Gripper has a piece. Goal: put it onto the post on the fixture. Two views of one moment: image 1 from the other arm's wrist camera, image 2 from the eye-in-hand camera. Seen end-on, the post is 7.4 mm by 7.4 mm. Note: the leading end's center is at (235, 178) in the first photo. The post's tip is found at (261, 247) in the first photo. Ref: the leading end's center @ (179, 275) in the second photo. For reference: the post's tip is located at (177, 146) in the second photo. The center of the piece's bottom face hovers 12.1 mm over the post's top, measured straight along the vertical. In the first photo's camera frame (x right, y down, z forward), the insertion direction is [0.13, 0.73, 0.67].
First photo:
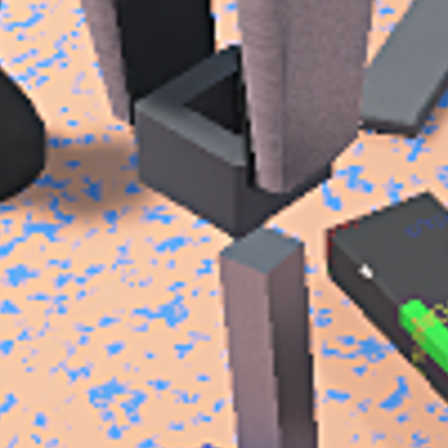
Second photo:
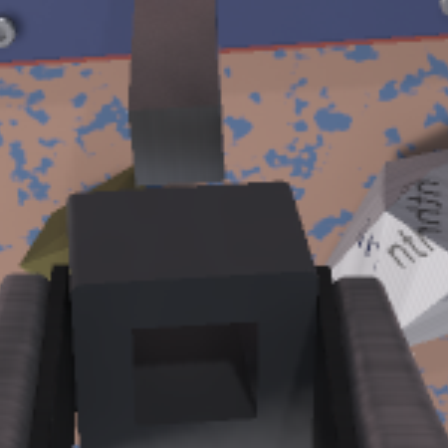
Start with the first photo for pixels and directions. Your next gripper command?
Tilt the piece's rear end 5° left and 4° to the far side, pivoting on its leading end. Turn it 4° counterclockwise, as seen from its rear end. Shift the piece 2 mm right and 2 mm to the far side. Then push it straight on.
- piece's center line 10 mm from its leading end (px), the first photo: (235, 106)
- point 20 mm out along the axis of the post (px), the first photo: (248, 105)
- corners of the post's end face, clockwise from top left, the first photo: (217, 253), (256, 222), (304, 242), (265, 274)
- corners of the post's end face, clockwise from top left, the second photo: (127, 110), (219, 105), (225, 181), (136, 186)
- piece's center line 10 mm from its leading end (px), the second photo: (195, 370)
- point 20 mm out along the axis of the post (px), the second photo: (176, 313)
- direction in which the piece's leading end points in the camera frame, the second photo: [-0.04, -0.40, 0.91]
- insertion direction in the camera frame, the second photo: [0.06, -0.42, 0.91]
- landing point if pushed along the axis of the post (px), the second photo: (179, 179)
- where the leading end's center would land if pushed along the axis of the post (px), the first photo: (243, 262)
